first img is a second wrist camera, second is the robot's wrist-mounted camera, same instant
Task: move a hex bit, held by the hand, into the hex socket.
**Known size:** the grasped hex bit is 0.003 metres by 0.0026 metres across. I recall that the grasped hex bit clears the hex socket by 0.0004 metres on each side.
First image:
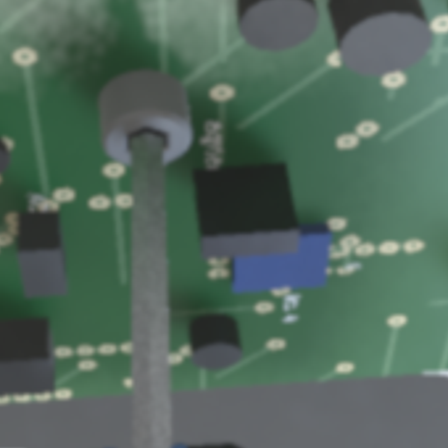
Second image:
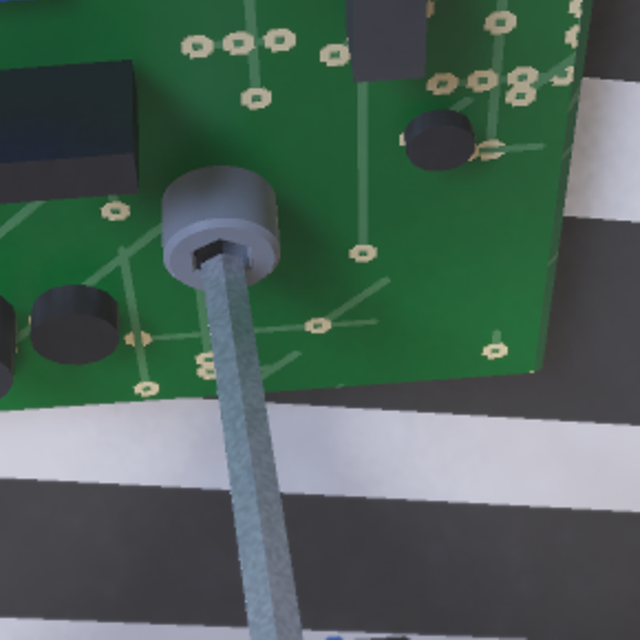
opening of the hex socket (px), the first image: (146, 142)
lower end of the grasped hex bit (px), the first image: (147, 142)
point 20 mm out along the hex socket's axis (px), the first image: (169, 366)
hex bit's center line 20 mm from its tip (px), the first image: (151, 377)
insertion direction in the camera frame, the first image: [-0.04, -0.71, 0.71]
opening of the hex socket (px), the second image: (222, 260)
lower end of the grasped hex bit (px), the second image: (222, 267)
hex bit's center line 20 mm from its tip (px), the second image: (263, 548)
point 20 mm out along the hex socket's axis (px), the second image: (239, 556)
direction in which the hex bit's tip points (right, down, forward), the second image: [-0.10, -0.65, 0.76]
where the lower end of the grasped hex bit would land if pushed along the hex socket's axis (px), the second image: (222, 263)
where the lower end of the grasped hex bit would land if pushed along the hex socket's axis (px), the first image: (147, 139)

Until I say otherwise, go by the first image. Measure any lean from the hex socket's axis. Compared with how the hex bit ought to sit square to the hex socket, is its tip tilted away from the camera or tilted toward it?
Toward it

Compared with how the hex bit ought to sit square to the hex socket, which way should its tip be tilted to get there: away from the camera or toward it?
Away from the camera

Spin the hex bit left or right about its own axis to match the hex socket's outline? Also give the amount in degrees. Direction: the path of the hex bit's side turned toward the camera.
0°

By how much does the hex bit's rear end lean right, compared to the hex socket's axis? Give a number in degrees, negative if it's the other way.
-4

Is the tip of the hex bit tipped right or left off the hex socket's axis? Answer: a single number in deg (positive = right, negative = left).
+4

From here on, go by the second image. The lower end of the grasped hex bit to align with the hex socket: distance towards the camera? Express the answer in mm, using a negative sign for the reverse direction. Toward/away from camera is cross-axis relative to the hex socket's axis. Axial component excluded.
+0.4
